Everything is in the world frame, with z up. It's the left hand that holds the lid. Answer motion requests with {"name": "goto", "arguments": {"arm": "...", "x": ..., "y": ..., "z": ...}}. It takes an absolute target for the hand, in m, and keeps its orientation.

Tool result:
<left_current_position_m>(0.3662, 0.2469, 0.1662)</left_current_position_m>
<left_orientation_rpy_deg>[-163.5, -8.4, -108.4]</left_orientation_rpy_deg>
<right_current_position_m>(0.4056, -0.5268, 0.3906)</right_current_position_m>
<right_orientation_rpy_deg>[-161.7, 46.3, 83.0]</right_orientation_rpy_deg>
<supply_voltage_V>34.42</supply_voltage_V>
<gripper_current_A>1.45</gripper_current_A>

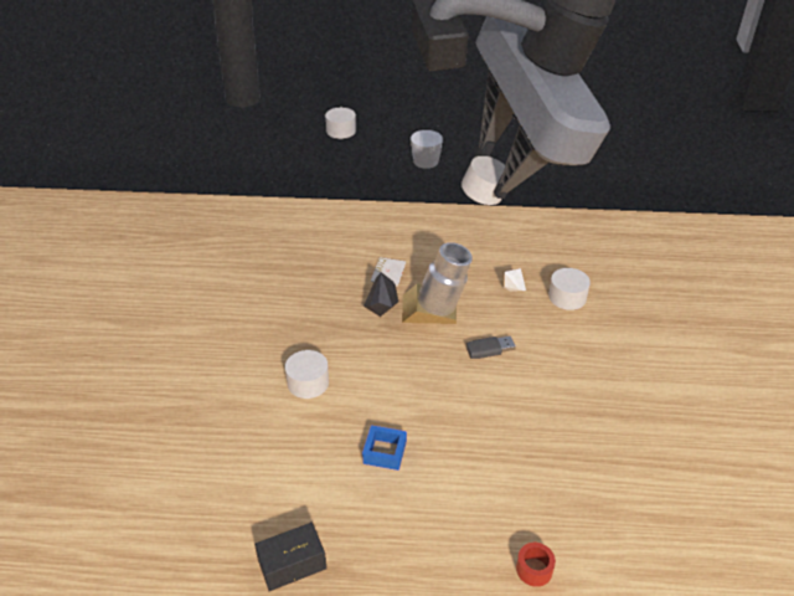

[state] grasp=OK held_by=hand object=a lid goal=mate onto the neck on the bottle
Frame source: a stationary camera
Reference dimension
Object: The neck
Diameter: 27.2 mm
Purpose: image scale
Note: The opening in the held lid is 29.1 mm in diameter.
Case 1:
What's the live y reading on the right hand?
-0.5268
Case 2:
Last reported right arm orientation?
[-161.7, 46.3, 83.0]
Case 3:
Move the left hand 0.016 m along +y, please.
{"name": "goto", "arguments": {"arm": "left", "x": 0.3662, "y": 0.2629, "z": 0.1662}}
